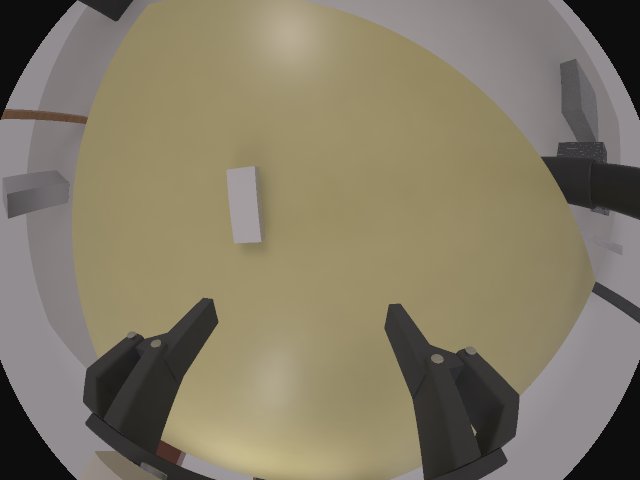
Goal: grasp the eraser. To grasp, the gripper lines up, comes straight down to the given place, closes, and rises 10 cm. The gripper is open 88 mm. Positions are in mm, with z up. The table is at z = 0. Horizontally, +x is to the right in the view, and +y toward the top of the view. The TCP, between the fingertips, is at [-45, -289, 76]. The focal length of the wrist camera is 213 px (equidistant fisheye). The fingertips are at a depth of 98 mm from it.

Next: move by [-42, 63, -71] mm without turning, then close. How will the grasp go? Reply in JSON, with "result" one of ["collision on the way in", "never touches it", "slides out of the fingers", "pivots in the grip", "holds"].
{"result": "holds"}
